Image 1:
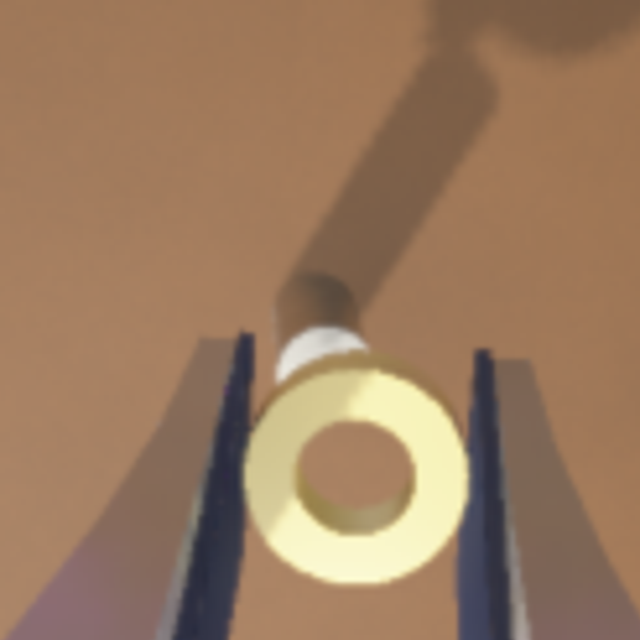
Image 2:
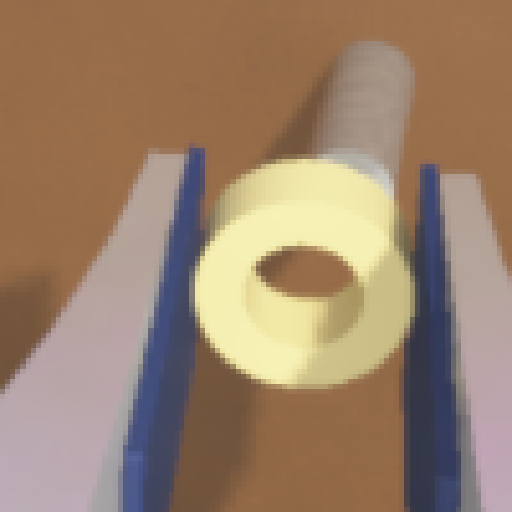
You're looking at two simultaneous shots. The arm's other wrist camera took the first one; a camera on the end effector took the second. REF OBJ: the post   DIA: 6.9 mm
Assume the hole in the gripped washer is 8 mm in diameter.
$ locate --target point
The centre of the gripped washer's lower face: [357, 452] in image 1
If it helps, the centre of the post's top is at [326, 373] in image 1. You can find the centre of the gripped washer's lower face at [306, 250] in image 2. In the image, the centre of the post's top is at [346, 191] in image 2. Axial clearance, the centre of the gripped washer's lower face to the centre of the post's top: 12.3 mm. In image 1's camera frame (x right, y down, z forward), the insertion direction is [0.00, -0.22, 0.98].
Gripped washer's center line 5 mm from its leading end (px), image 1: [355, 473]
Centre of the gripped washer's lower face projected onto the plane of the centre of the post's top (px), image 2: [327, 164]

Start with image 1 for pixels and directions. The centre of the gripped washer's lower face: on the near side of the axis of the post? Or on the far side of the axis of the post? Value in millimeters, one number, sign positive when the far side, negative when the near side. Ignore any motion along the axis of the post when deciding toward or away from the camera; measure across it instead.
2.4
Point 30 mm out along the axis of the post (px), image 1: [353, 503]
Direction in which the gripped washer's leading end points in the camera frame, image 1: [0.09, -0.21, 0.97]
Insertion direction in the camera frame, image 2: [0.18, -0.45, 0.88]
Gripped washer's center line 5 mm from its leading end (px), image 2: [303, 289]

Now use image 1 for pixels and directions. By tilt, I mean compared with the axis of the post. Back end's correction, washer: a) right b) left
a

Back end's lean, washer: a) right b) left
b
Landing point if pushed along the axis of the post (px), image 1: [345, 402]

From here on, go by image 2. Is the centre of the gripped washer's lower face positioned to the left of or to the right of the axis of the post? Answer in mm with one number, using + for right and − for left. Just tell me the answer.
-1.8

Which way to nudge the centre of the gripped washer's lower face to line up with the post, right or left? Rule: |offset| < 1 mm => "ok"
Right
